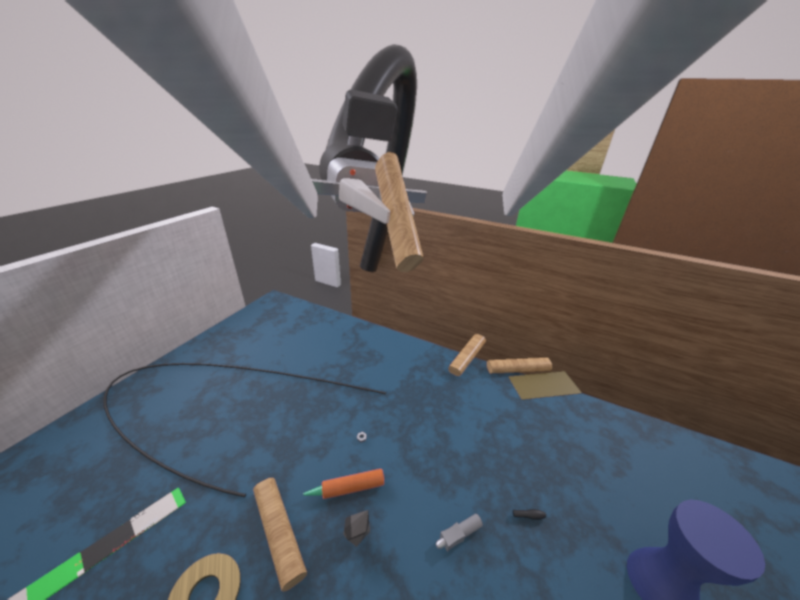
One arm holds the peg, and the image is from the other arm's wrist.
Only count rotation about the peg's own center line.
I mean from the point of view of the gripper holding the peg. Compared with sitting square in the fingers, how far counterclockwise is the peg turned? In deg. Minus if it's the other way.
14
